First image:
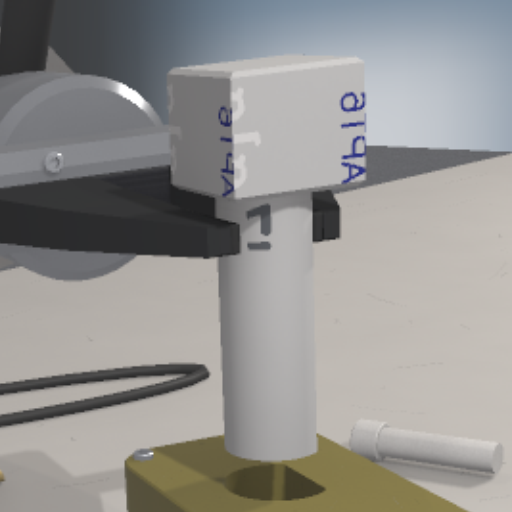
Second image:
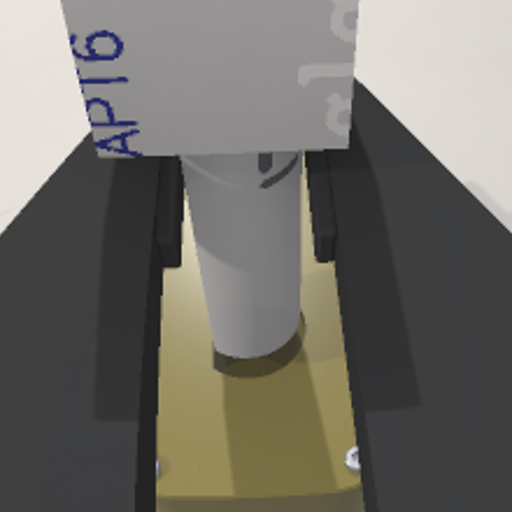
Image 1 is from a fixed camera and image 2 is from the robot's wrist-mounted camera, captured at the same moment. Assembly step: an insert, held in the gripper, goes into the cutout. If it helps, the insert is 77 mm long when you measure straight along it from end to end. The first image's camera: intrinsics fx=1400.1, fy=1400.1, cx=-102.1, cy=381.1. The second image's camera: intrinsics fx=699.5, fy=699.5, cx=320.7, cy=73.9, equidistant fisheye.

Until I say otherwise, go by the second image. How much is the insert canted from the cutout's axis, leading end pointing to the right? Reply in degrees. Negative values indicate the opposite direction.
0.1

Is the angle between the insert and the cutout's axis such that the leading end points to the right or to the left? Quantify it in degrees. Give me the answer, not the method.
0.1 deg right
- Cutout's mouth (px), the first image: (276, 481)
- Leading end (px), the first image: (272, 445)
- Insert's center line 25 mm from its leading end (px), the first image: (269, 327)
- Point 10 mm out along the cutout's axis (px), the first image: (275, 435)
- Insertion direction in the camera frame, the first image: [0.10, 0.96, 0.27]
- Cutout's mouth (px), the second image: (248, 327)
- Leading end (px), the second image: (246, 310)
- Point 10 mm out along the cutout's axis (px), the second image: (245, 299)
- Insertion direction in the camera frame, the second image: [-0.03, 0.77, 0.63]
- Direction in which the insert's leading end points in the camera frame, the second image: [-0.03, 0.77, 0.64]
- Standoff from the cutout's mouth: 8 mm
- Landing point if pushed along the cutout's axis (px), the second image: (248, 331)
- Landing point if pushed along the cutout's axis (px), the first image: (273, 480)
